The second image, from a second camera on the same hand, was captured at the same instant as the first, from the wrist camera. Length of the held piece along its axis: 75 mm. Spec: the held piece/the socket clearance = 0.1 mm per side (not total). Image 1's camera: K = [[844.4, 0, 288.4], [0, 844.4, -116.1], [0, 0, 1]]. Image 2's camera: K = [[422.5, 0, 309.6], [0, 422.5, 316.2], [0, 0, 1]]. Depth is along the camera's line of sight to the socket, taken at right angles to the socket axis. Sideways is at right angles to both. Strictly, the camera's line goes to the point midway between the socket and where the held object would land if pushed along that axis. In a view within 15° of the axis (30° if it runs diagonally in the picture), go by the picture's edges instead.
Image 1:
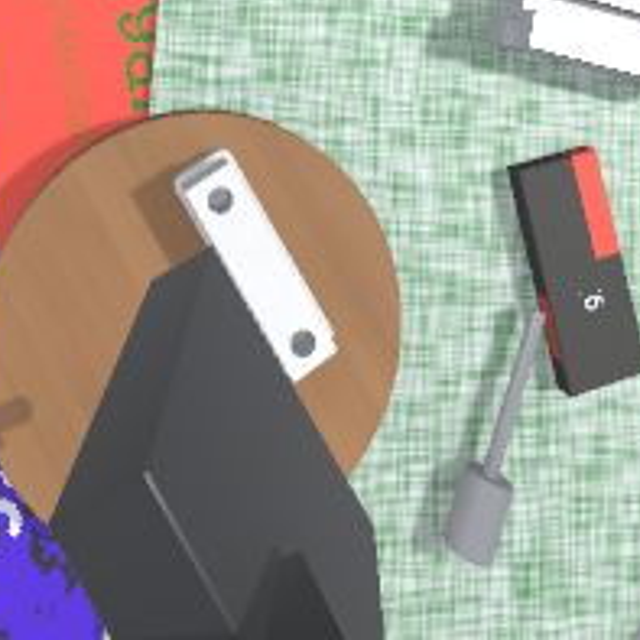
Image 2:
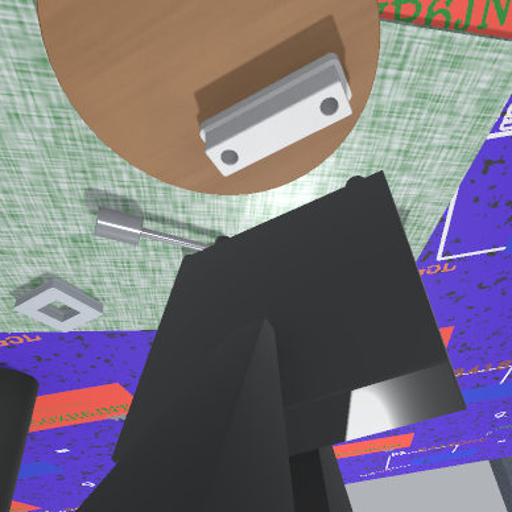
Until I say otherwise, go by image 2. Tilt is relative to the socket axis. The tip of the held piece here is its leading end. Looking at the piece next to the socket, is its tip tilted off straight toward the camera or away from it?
Its tip is tilted off away from the camera.

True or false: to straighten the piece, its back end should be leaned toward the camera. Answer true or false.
false

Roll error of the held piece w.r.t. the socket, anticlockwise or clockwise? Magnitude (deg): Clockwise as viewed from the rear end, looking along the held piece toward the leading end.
0 deg

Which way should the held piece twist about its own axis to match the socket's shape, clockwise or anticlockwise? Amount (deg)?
0 deg

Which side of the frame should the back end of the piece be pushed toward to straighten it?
Right

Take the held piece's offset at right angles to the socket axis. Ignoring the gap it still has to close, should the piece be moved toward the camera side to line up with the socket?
No

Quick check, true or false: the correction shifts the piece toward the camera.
False

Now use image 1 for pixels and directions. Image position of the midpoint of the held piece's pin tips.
(265, 369)

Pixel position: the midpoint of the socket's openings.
(261, 272)

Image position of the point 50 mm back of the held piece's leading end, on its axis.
(246, 562)

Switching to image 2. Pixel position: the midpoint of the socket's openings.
(277, 133)

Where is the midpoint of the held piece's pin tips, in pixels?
(287, 216)

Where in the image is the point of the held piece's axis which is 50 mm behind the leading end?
(282, 332)

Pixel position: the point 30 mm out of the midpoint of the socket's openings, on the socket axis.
(285, 182)

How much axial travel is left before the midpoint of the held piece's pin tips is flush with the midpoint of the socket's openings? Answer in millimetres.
56 mm

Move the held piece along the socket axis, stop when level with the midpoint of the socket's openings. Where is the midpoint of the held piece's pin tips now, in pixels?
(271, 111)

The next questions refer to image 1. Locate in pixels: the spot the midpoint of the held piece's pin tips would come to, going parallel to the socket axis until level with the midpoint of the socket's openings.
(229, 285)

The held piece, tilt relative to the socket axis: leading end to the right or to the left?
right

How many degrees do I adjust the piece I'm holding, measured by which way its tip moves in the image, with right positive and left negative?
-15°
